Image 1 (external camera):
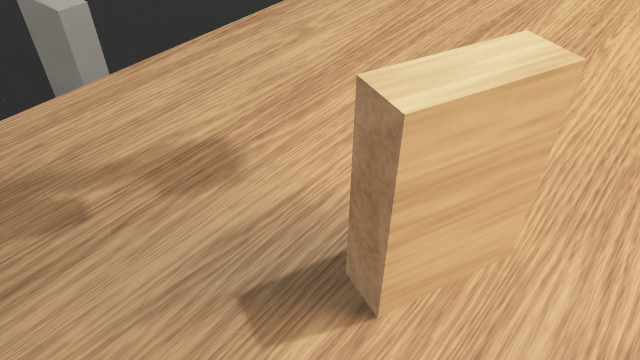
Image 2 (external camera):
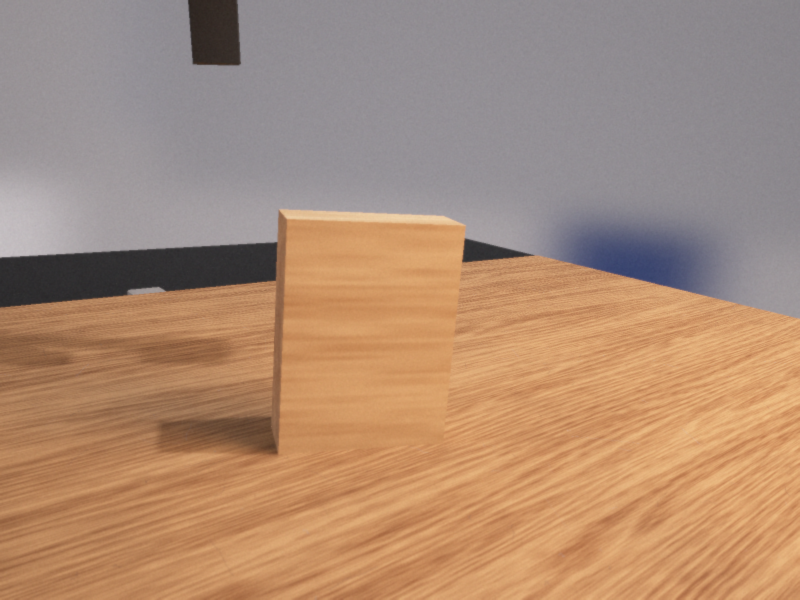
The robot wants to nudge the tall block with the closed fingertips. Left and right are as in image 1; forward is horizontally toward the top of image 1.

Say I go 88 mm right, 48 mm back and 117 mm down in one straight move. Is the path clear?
No.
